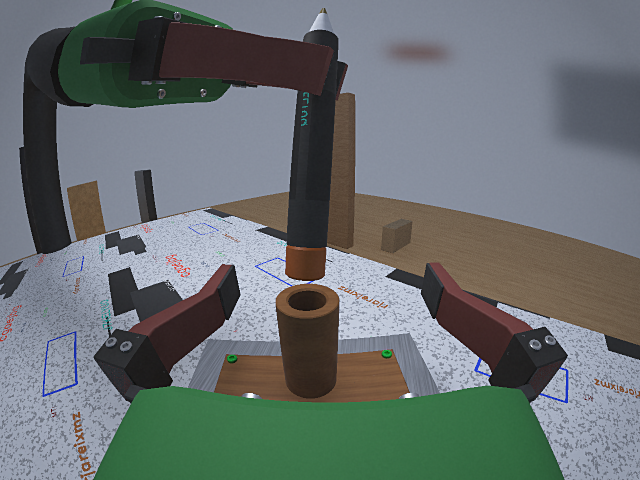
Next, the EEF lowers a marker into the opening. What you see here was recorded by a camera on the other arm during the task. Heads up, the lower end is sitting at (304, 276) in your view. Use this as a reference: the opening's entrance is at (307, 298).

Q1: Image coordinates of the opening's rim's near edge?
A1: (307, 309)

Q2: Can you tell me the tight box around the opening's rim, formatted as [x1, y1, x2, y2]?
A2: [288, 289, 326, 309]

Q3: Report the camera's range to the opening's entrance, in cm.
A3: 11.3 cm

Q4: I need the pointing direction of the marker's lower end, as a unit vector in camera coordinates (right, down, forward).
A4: [-0.06, 0.99, 0.10]

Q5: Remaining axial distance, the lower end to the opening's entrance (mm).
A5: 12.1 mm

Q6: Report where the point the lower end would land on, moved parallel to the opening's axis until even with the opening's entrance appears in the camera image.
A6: (305, 301)

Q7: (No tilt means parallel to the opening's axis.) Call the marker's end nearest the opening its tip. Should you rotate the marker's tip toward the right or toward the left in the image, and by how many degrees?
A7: Toward the right, 5°

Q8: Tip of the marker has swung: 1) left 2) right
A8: 1

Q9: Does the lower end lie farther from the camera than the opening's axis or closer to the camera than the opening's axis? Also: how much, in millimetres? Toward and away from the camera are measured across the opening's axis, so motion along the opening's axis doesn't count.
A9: 2.3 mm closer

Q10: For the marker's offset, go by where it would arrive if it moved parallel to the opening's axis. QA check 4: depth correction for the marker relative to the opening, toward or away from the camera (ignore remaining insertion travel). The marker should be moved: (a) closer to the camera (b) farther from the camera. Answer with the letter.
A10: b

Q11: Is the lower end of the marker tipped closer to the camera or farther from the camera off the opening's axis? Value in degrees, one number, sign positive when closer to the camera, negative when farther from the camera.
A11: 14

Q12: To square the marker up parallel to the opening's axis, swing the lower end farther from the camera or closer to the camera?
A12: Farther
